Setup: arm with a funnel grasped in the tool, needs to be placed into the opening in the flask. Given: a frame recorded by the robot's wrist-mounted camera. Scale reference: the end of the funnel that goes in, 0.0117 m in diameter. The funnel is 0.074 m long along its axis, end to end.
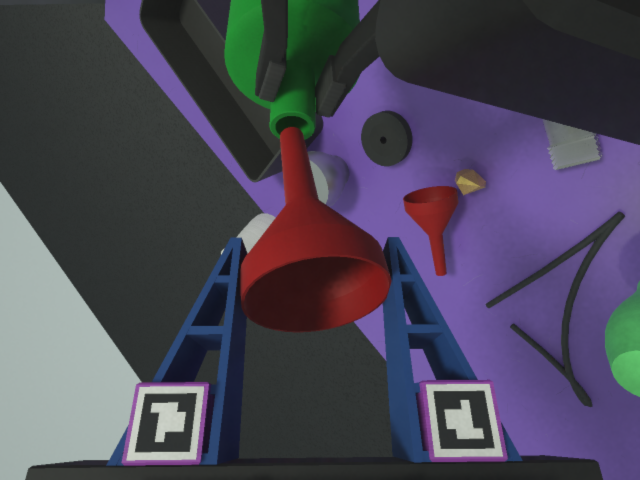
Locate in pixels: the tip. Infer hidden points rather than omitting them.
(291, 136)
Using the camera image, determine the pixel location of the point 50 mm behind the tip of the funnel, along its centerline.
(307, 234)
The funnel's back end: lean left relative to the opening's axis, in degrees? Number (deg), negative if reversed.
-7
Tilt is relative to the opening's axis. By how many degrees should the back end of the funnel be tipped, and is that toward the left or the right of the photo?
7°, toward the left.
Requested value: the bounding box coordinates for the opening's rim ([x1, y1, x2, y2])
[275, 115, 309, 139]
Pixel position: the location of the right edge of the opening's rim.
(309, 128)
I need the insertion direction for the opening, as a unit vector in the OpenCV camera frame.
[-0.01, -0.91, 0.42]
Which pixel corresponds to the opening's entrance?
(292, 127)
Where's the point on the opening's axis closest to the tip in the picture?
(292, 134)
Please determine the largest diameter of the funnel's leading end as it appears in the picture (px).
24 px
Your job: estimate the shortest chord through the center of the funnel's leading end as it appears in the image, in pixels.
19 px
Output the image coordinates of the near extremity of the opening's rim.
(292, 115)
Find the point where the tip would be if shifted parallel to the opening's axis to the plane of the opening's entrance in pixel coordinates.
(291, 130)
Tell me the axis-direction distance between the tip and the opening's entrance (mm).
3.2 mm
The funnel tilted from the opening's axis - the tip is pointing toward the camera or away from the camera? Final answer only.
away
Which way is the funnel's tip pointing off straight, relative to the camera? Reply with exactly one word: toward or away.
away
